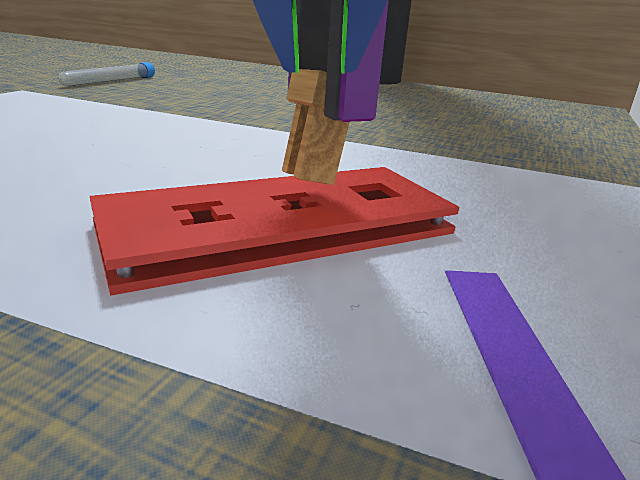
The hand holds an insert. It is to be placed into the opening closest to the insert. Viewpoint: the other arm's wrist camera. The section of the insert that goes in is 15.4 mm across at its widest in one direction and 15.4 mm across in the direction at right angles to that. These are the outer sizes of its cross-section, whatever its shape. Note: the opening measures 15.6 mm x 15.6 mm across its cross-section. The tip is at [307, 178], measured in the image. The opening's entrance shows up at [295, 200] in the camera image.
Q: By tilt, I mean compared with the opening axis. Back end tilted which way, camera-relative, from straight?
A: Away from the camera.
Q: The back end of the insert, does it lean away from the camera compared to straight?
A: Yes
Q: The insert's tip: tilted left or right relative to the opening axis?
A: Left
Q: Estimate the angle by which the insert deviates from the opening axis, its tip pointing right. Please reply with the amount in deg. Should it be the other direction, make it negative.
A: -10
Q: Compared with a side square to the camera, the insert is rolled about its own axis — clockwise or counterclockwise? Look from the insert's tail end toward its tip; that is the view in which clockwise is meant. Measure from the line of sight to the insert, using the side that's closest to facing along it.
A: Counterclockwise
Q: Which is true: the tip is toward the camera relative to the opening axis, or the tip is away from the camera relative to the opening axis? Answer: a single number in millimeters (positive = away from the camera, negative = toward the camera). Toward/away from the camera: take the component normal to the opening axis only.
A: 1
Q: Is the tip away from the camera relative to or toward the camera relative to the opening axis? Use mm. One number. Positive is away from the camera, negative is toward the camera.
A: 1
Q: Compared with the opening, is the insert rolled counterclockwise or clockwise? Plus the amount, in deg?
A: 0°
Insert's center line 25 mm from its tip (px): [322, 112]
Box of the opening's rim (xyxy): [270, 192, 321, 210]
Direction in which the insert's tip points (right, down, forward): [-0.23, 0.95, 0.23]
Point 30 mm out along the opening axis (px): [299, 123]
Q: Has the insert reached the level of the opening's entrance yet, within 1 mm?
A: No
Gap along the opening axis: 9 mm
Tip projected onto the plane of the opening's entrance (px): [306, 200]
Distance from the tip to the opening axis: 4 mm
